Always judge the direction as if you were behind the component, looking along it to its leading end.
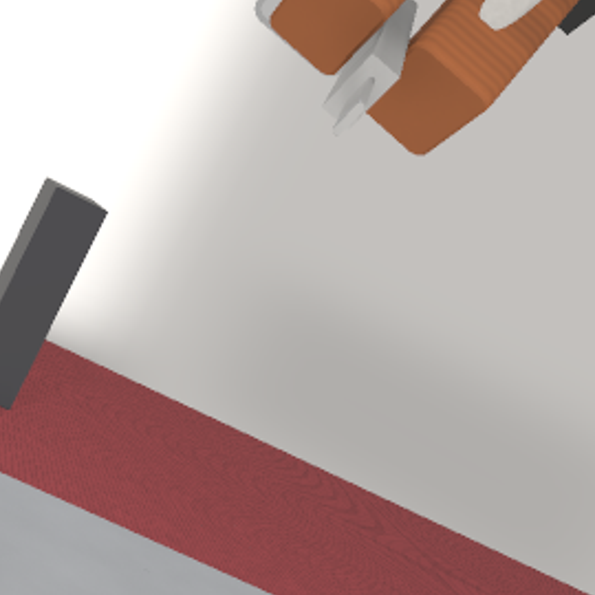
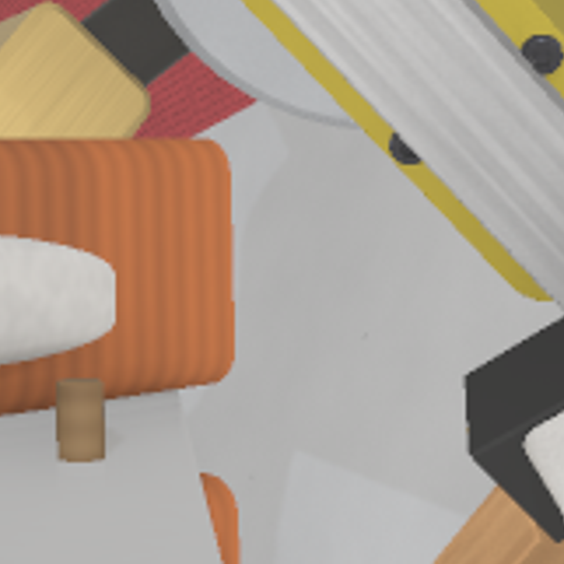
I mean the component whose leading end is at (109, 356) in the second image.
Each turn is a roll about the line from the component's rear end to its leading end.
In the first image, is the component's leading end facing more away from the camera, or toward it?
Toward
